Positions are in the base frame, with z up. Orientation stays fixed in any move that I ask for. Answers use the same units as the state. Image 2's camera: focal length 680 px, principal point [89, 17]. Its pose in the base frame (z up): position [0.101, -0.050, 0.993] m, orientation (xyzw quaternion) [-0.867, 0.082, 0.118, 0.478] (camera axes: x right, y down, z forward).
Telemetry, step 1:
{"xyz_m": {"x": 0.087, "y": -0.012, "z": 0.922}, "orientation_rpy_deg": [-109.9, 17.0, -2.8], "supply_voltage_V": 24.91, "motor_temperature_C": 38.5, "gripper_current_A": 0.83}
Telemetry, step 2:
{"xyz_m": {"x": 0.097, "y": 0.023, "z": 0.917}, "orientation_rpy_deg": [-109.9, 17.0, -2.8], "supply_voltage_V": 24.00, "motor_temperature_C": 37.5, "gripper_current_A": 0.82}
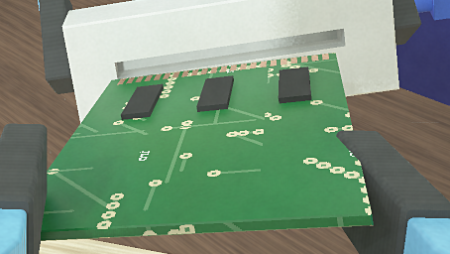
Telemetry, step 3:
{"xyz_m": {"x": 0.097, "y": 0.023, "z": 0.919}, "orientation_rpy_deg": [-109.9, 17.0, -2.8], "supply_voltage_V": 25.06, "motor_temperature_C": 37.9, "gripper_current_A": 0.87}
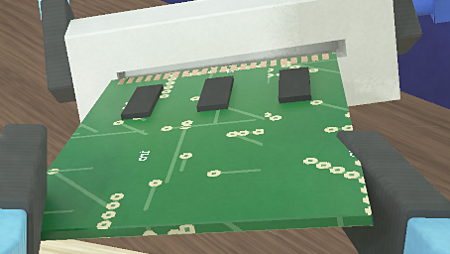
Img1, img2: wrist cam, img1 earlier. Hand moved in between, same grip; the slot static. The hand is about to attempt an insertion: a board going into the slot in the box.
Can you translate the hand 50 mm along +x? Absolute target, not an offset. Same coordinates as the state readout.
{"x": 0.147, "y": 0.023, "z": 0.919}

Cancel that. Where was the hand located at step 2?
{"x": 0.097, "y": 0.023, "z": 0.917}
